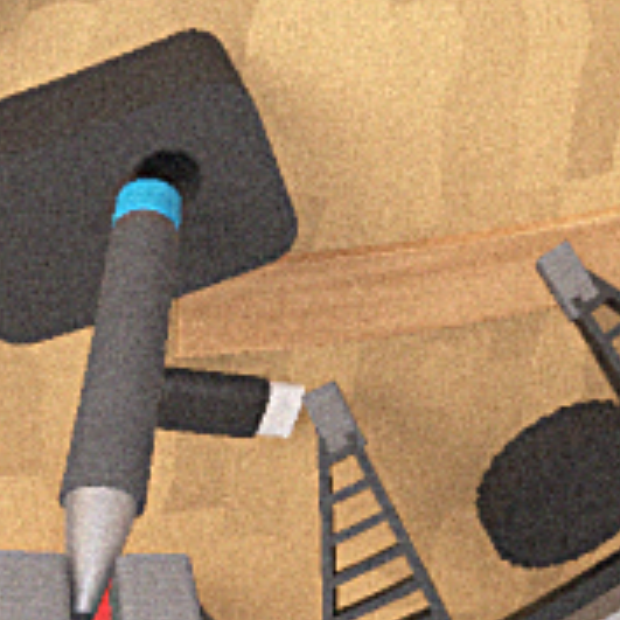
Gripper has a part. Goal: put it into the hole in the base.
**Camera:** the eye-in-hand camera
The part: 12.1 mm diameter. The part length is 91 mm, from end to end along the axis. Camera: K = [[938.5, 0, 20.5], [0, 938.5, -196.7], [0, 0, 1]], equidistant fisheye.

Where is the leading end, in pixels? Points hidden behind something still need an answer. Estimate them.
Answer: [149, 199]

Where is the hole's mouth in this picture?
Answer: [169, 184]

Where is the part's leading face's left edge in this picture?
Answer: [123, 201]

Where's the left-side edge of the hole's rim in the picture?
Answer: [136, 190]

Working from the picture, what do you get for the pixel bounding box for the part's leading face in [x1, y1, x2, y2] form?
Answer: [123, 180, 176, 218]

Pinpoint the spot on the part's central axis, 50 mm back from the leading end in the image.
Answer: [117, 412]

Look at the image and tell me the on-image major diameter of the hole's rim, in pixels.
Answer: 67 px

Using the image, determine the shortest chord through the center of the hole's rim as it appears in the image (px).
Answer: 59 px

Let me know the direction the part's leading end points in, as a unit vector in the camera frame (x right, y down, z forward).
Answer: [0.20, -0.32, 0.93]

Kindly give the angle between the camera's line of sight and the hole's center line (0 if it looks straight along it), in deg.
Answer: 24°

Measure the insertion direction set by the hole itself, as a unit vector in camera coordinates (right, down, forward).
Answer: [0.07, -0.01, 1.00]

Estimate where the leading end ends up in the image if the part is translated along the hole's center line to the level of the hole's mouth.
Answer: [146, 181]

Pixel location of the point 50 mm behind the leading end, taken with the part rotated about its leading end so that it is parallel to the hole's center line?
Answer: [170, 341]

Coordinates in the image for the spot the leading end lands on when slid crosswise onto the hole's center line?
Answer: [173, 202]

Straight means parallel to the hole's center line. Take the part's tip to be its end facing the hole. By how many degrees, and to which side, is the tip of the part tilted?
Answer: 11° to the right

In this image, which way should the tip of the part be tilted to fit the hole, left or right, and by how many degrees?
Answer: Left, 11 degrees

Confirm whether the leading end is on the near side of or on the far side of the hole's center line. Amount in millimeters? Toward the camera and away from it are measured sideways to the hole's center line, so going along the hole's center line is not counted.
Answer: Near side, 1.5 mm

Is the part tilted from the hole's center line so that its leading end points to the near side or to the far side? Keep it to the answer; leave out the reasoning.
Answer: Near side

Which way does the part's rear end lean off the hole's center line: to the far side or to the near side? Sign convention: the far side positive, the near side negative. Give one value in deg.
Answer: 16

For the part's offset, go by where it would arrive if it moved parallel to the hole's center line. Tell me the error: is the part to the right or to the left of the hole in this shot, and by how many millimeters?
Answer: To the left, 4.3 millimeters

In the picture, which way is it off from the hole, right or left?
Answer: left

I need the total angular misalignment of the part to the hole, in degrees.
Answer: 20°
